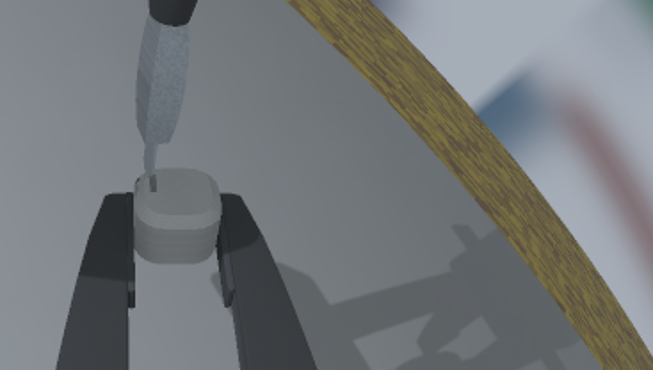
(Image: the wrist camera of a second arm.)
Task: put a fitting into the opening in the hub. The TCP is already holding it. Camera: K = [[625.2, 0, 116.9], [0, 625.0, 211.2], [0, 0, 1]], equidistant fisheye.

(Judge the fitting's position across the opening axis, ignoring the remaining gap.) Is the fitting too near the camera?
Yes
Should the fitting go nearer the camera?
No
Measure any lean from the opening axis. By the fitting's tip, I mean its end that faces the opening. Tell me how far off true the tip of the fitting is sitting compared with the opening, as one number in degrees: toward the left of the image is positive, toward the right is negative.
4°
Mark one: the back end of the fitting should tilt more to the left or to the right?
left
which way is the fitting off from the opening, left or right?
left
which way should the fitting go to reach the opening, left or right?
right
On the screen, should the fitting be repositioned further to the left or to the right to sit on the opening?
It should be repositioned further to the right.
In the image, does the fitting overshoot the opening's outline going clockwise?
No.
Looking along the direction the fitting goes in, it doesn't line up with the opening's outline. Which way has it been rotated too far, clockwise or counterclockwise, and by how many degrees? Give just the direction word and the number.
counterclockwise 15
